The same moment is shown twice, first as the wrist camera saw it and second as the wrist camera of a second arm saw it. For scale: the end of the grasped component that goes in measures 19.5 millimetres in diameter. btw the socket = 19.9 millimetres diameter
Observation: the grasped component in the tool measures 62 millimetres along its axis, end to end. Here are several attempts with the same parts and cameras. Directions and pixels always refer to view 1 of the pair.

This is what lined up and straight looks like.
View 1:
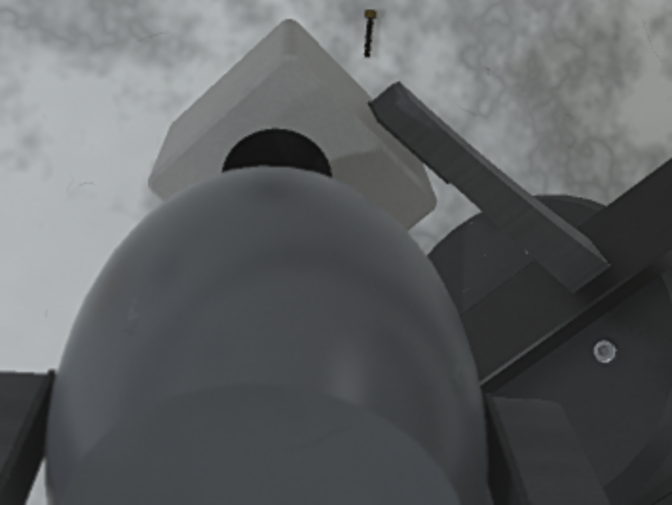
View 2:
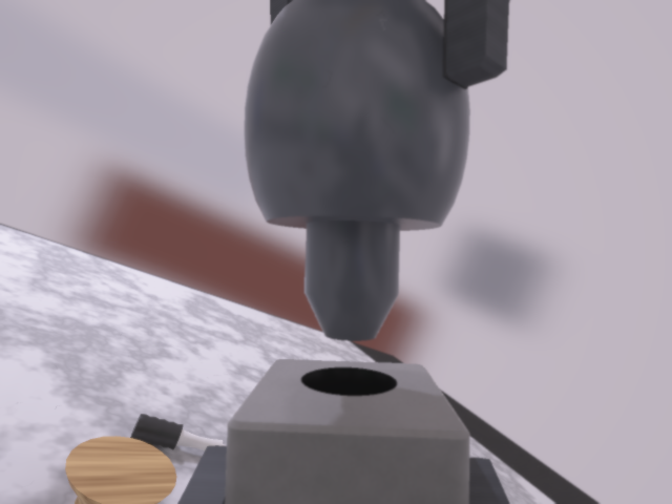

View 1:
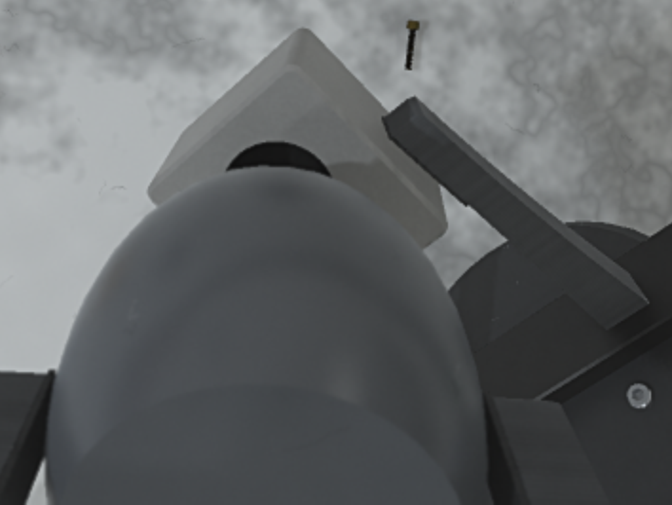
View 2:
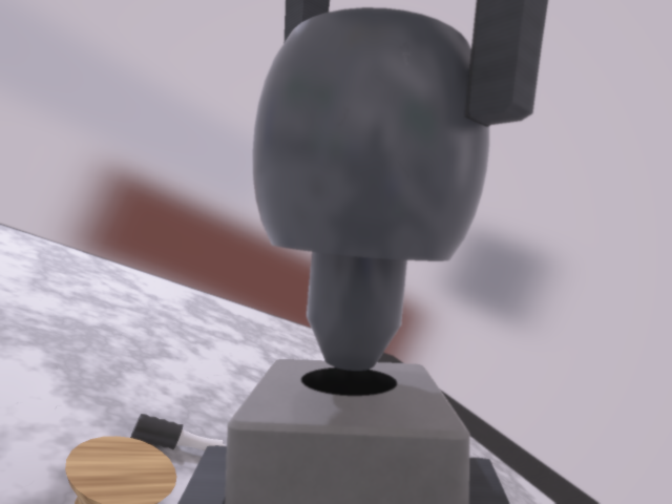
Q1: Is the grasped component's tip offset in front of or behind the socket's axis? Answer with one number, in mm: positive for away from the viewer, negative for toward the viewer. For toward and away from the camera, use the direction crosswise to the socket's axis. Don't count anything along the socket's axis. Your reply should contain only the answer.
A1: -0.1
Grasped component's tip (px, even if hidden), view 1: [275, 204]
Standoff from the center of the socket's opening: 3.8 mm

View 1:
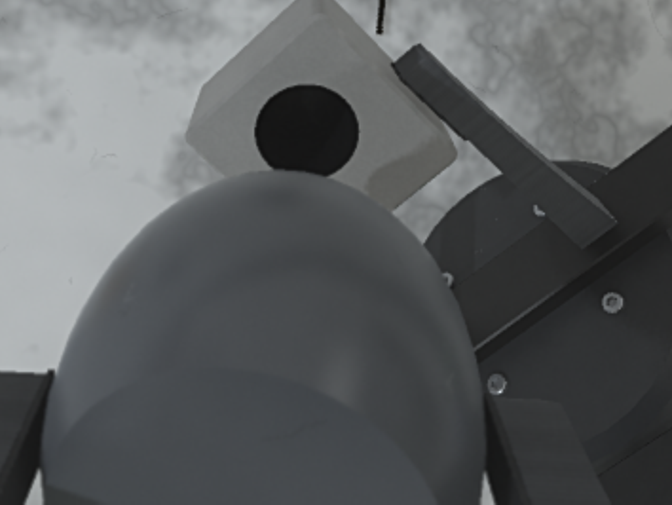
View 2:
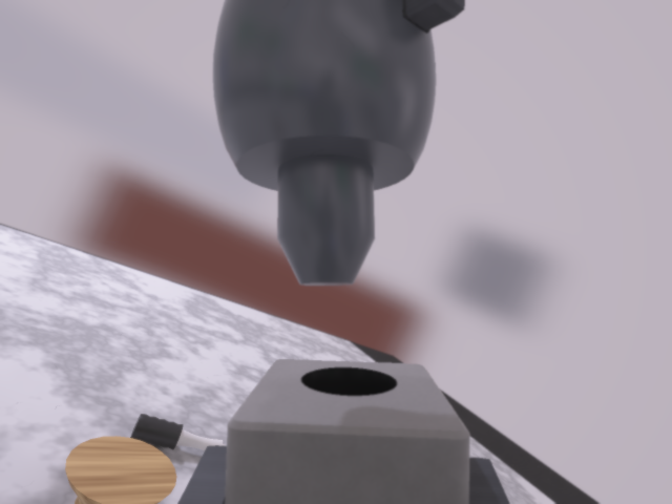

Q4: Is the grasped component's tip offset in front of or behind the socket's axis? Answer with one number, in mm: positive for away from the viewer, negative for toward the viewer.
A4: 6.5

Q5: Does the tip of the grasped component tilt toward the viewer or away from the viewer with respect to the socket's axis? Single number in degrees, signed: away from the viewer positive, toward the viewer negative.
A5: 3
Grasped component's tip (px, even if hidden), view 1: [305, 217]
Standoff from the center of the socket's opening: 19.9 mm
